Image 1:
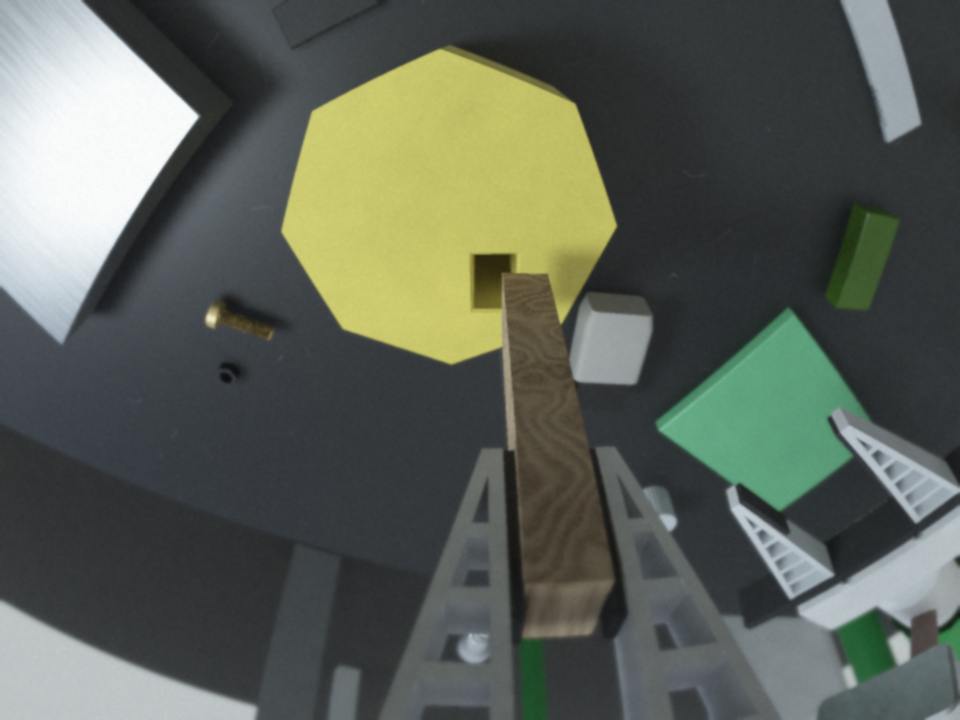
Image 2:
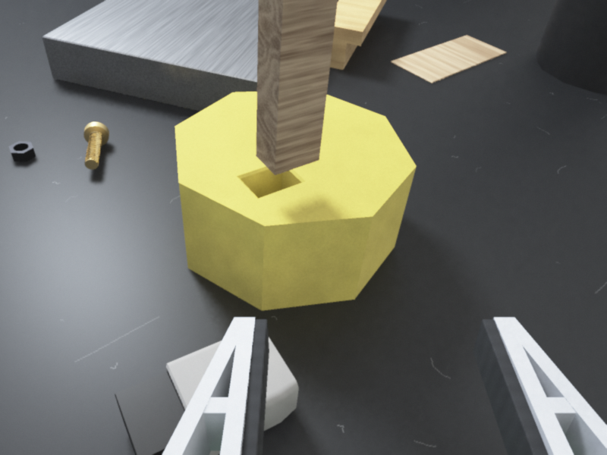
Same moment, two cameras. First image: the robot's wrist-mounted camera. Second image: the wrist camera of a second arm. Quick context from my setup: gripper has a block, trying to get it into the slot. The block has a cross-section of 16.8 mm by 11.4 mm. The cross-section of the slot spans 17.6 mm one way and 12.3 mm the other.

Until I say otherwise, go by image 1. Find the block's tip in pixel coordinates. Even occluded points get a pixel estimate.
[523, 300]
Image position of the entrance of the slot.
[494, 283]
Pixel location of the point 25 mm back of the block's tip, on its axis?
[531, 357]
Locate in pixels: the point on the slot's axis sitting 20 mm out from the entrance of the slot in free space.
[496, 320]
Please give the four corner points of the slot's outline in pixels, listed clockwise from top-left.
[472, 255], [517, 255], [515, 310], [473, 310]
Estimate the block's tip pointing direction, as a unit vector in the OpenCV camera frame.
[0.00, -0.59, 0.81]
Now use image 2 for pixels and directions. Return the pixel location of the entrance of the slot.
[271, 178]
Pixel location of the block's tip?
[287, 159]
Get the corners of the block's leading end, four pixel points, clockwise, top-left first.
[258, 158], [298, 145], [316, 161], [275, 175]
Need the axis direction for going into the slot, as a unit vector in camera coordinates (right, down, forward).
[-0.08, 0.74, 0.67]
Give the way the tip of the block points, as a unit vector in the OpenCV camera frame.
[-0.08, 0.74, 0.67]
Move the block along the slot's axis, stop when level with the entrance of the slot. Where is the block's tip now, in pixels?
[285, 189]
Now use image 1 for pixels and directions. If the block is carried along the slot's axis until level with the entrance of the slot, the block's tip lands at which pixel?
[520, 279]
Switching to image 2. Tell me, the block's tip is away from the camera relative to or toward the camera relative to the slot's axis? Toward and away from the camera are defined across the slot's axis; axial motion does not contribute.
Toward
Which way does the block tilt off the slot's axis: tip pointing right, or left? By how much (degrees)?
0.0 degrees
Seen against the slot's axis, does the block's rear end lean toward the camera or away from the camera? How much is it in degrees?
0.0 degrees
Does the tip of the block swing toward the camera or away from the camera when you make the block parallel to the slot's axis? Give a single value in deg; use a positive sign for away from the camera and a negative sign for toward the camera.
0.0
